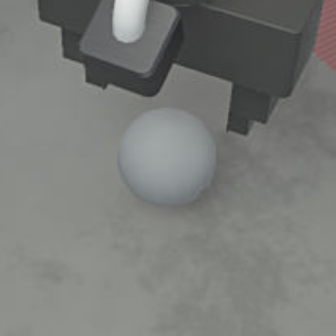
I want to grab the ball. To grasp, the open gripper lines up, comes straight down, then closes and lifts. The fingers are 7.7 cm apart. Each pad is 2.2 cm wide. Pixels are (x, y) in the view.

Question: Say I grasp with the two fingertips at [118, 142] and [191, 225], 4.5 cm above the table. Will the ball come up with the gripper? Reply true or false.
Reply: false
